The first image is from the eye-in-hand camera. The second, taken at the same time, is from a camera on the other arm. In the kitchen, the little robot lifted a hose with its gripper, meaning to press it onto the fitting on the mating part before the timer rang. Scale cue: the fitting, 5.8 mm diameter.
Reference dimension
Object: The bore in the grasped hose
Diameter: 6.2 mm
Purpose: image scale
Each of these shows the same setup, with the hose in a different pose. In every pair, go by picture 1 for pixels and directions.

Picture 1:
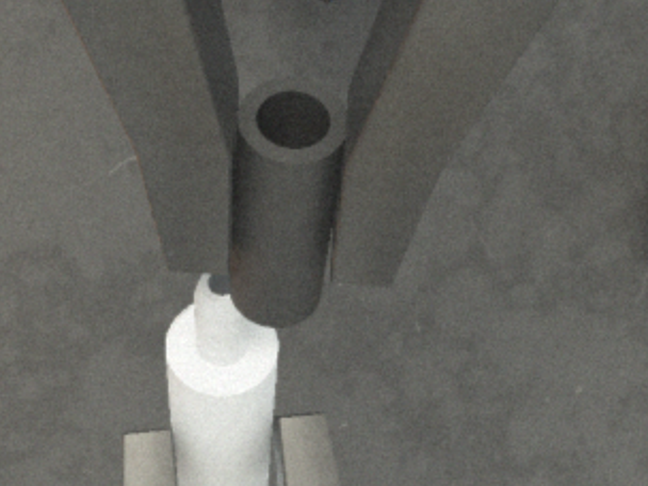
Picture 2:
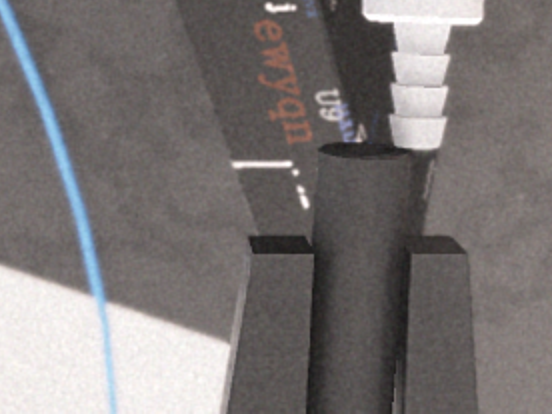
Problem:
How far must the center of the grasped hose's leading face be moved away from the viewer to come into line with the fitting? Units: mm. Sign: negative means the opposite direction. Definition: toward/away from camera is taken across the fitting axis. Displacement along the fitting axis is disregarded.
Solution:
0.7
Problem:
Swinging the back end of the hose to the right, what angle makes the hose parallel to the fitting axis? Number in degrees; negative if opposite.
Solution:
-1.3
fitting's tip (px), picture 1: (222, 283)
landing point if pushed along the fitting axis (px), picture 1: (274, 291)

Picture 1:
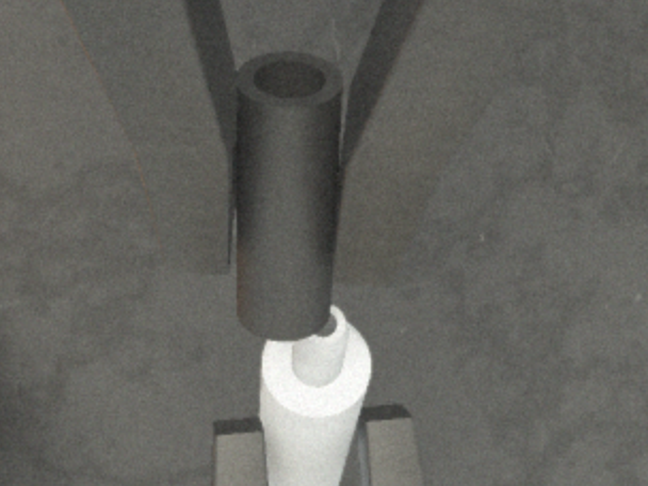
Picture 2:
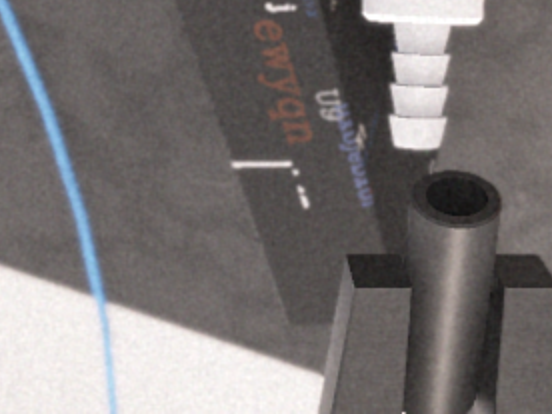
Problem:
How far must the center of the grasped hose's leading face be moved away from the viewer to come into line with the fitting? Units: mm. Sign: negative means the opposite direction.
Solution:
1.1
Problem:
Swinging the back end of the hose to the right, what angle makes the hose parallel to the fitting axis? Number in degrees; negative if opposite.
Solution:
3.7
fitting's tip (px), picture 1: (323, 323)
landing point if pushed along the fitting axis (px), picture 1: (281, 329)

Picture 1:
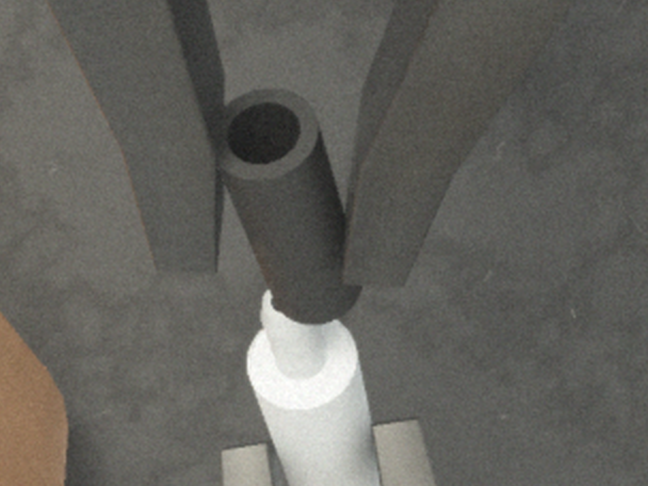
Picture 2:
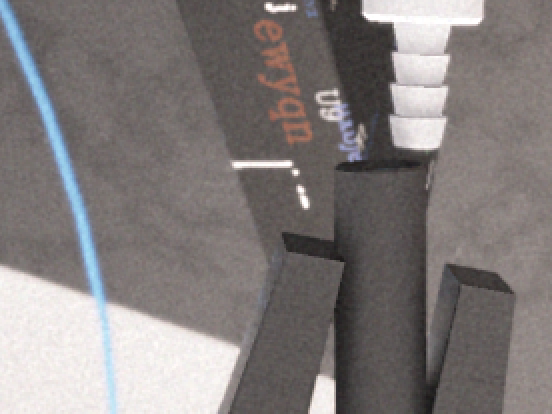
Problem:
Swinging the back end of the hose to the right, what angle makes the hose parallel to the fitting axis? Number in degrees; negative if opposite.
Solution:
2.9
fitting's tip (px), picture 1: (284, 300)
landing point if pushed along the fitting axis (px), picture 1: (319, 295)

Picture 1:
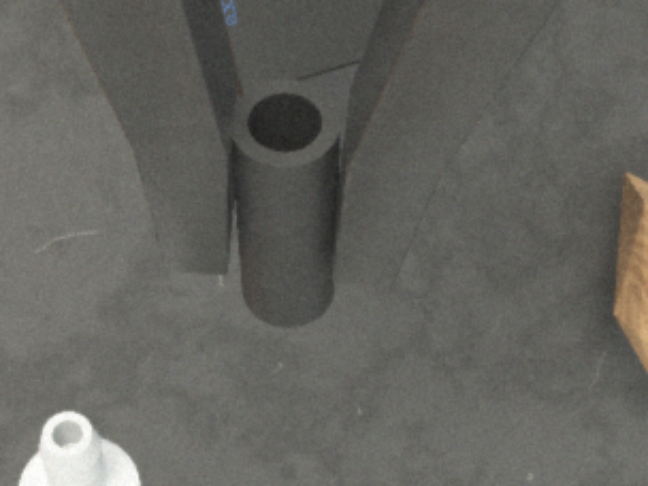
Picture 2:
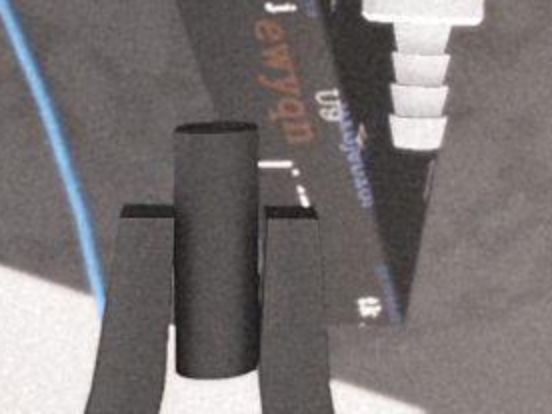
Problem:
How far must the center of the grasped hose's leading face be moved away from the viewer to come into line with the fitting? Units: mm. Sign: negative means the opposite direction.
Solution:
-14.2
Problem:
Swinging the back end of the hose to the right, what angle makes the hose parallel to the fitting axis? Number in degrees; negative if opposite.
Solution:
3.1
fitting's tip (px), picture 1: (67, 434)
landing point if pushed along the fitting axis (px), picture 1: (288, 291)
